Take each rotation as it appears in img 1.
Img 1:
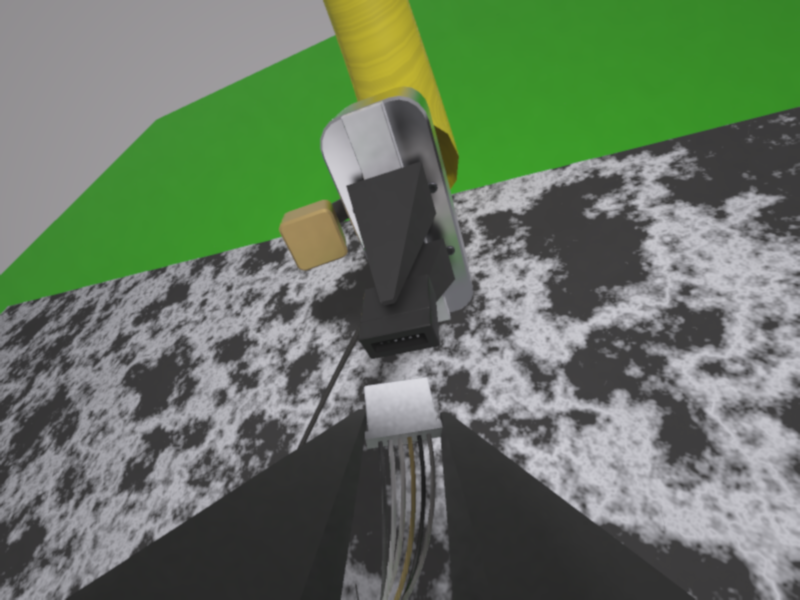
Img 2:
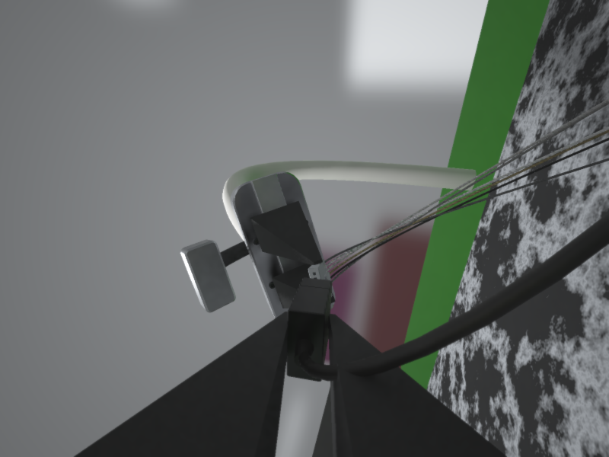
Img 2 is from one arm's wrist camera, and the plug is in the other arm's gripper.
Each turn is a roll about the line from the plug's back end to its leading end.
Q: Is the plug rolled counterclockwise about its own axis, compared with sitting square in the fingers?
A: Yes
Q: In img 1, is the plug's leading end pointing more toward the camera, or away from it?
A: Away
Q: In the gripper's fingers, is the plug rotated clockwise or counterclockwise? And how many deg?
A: Counterclockwise, 3 degrees
